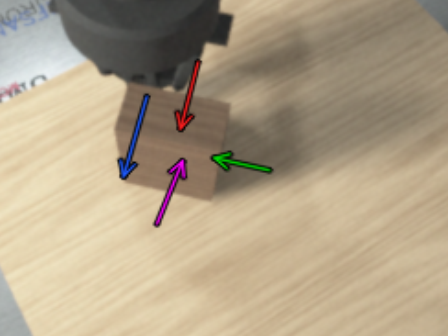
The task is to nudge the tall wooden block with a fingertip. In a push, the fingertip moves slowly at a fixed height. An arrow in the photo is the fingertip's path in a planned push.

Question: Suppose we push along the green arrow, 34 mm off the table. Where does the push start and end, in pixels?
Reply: From (269, 170) to (214, 158)

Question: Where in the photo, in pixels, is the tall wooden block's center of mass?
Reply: (173, 146)

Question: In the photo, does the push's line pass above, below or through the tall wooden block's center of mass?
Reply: Through it

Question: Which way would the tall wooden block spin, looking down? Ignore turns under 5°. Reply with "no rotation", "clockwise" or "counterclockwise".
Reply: no rotation
